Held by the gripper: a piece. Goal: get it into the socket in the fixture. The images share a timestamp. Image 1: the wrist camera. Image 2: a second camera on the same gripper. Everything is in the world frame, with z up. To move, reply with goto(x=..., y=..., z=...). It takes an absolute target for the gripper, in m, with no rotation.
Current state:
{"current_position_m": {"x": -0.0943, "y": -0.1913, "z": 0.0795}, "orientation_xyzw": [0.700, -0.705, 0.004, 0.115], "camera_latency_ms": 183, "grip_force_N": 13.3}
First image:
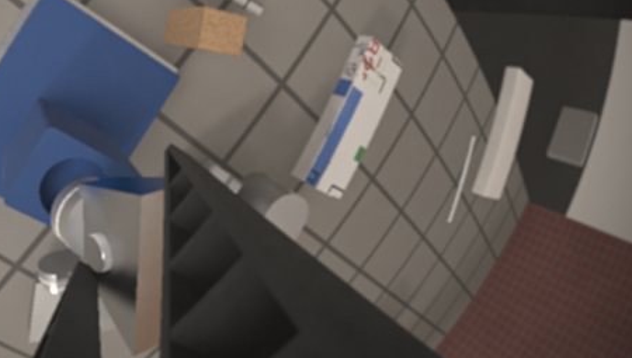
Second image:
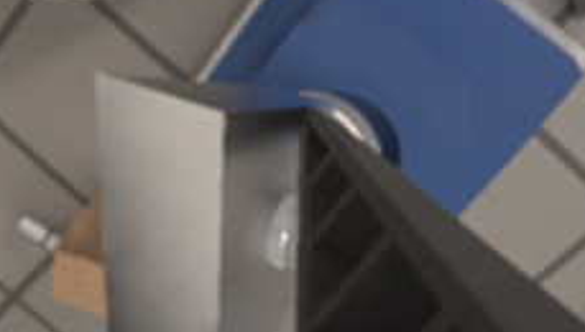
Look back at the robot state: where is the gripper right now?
{"x": -0.0943, "y": -0.1913, "z": 0.0795}
